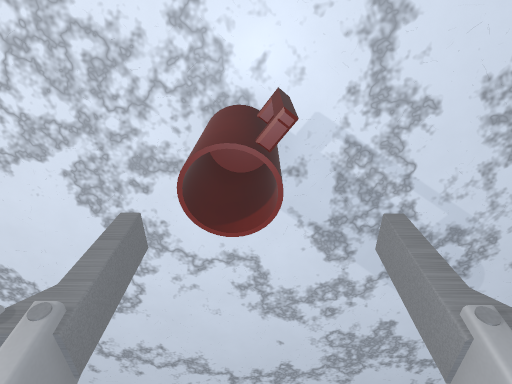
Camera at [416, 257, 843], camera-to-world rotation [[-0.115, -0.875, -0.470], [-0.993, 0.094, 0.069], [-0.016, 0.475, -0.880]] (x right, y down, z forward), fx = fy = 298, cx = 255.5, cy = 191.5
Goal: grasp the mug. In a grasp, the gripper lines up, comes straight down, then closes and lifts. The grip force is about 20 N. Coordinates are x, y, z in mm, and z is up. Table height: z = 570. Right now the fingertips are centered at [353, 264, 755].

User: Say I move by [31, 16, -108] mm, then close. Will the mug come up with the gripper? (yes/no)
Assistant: no
